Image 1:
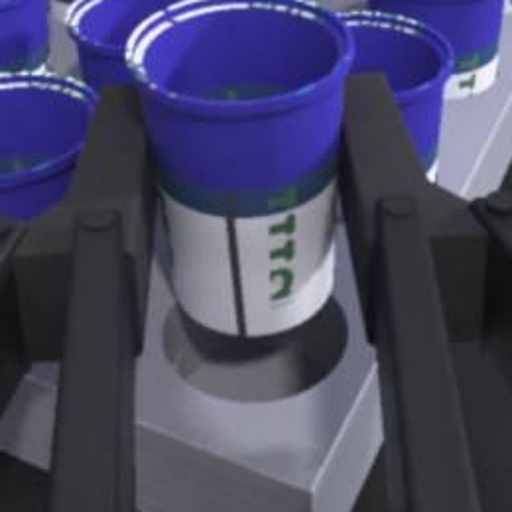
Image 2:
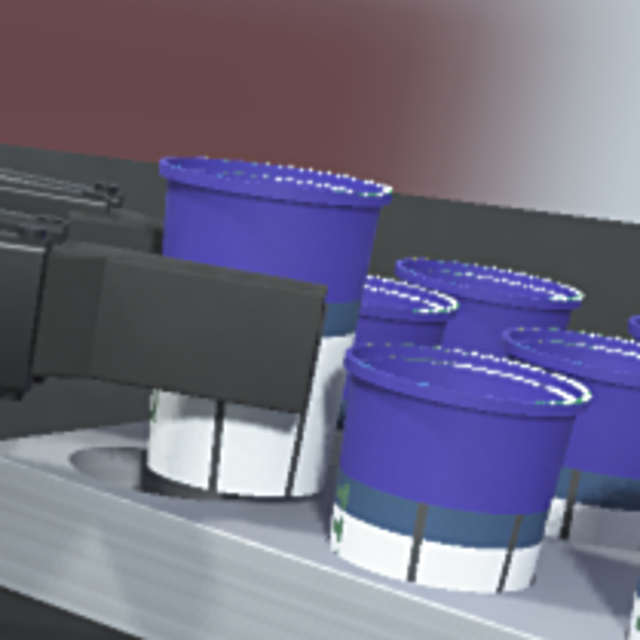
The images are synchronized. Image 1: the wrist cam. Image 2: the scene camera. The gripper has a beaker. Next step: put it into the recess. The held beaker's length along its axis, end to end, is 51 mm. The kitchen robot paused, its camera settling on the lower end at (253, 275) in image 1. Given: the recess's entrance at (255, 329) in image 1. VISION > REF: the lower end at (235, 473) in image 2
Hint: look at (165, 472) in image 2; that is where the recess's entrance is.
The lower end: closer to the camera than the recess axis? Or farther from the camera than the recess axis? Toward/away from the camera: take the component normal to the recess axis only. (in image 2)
Closer
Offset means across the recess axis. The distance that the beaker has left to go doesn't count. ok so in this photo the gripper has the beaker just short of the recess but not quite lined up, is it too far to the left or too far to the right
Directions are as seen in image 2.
too far to the right
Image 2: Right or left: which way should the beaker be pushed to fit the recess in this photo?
It should be pushed to the left.
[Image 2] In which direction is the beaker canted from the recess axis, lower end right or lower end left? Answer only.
Right
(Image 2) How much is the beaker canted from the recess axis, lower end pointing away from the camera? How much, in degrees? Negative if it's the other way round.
-1
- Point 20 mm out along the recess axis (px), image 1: (251, 239)
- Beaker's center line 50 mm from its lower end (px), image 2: (275, 181)
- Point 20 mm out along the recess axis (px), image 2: (183, 359)
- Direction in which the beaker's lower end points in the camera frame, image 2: [-0.12, 0.95, 0.27]
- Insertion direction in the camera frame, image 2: [-0.16, 0.95, 0.28]
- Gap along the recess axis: 2.1 mm
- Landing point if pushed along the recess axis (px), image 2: (233, 485)
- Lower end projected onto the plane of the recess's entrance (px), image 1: (253, 284)
